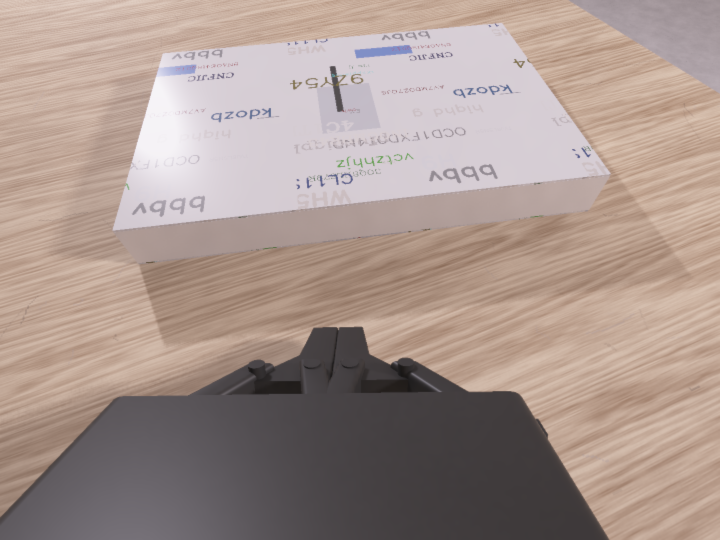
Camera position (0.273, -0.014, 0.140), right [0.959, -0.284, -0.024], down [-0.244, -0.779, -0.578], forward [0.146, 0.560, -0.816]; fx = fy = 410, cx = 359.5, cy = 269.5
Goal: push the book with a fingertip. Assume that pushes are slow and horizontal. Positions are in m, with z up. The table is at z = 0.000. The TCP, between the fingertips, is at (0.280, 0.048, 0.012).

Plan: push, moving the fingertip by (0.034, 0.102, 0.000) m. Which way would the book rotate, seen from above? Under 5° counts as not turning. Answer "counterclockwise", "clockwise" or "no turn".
no turn

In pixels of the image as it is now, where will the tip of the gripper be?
(353, 140)

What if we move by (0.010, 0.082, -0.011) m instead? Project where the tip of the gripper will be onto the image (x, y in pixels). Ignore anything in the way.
(316, 193)

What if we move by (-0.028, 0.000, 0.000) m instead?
(257, 362)

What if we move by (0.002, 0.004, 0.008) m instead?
(338, 316)

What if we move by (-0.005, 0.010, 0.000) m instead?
(317, 319)
